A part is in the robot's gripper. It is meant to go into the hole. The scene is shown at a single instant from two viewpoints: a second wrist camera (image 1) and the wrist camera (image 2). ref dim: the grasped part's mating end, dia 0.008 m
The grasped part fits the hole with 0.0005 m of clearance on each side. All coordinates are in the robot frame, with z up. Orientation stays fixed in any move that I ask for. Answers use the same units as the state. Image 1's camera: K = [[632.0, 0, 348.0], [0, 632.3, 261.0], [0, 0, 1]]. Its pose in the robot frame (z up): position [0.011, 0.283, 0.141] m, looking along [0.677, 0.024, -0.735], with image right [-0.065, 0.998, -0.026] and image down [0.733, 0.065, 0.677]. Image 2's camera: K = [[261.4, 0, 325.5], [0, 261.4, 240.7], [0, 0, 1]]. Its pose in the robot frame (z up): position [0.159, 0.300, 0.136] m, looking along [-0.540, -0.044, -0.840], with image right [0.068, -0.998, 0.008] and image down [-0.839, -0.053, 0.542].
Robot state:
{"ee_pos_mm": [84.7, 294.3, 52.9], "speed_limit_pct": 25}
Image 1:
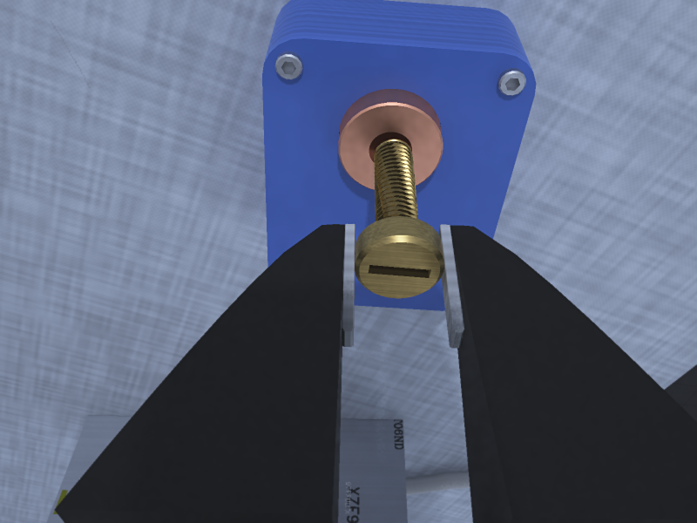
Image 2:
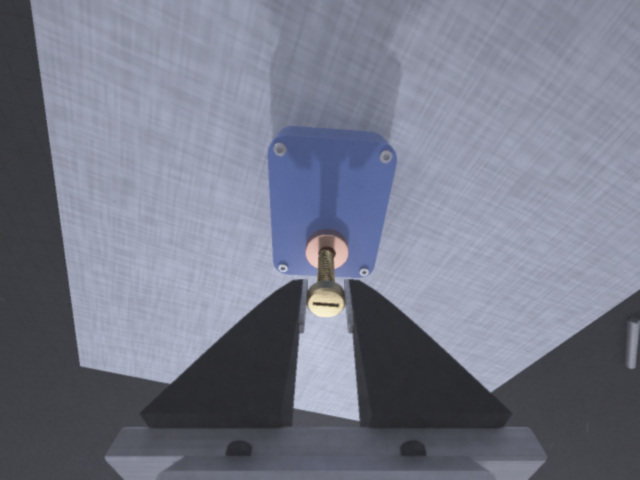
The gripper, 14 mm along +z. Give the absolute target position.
[84.7, 294.3, 66.9]
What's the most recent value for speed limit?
25%
